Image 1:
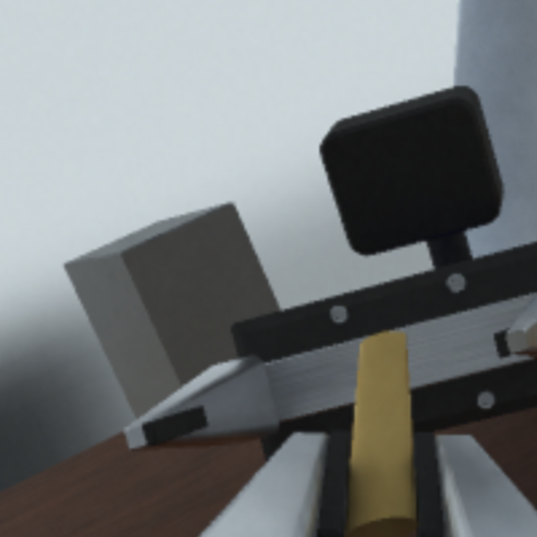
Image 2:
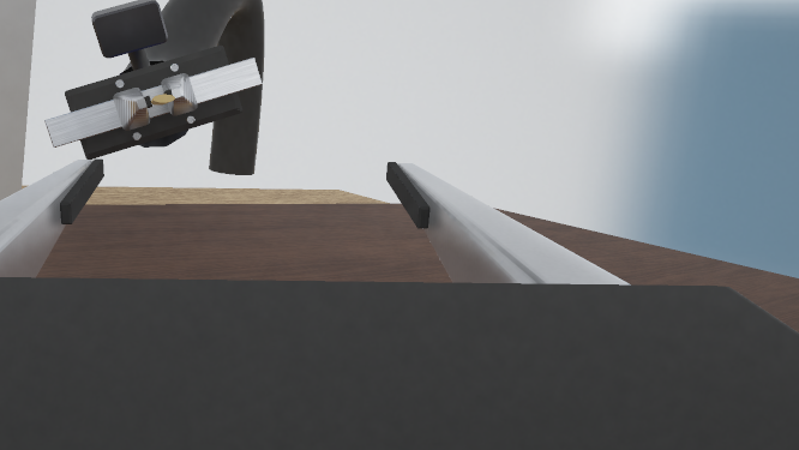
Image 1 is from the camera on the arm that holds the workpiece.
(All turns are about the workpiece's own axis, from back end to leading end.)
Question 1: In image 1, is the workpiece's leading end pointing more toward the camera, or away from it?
away
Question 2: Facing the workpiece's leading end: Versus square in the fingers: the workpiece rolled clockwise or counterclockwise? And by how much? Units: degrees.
15 degrees clockwise
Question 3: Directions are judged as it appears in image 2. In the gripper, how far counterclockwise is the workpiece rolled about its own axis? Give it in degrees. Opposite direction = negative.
-15
